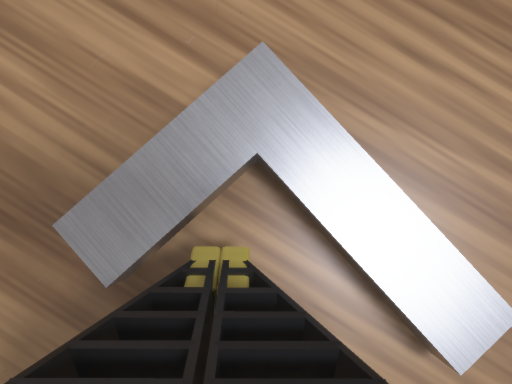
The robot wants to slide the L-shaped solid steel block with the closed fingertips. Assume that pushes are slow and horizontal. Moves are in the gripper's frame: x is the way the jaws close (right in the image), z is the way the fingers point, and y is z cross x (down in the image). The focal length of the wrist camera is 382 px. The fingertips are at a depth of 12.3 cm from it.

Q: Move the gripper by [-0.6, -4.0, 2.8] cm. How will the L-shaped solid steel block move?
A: It slides, and turns clockwise by about 30° (seen from above).

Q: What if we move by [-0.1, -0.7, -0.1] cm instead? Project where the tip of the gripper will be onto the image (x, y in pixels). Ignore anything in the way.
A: [218, 245]
